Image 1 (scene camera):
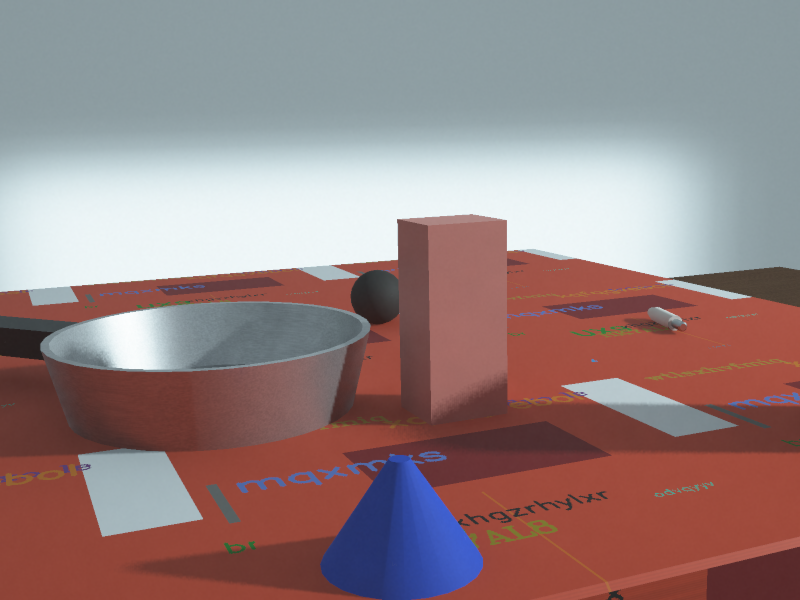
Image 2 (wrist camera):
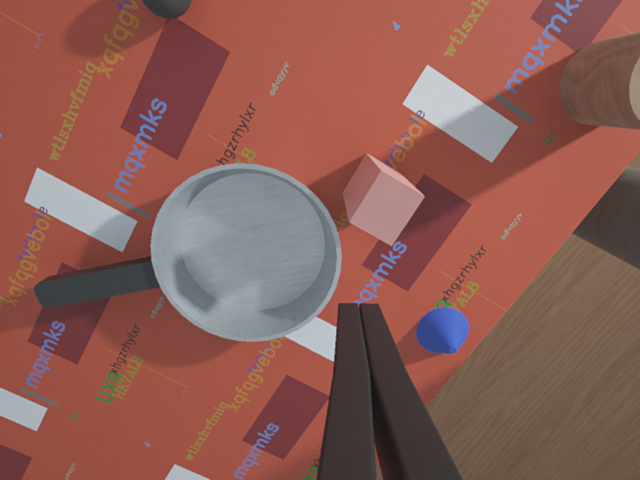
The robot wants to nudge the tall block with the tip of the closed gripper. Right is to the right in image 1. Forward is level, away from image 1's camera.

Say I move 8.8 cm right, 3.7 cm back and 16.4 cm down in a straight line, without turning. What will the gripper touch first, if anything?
Nothing
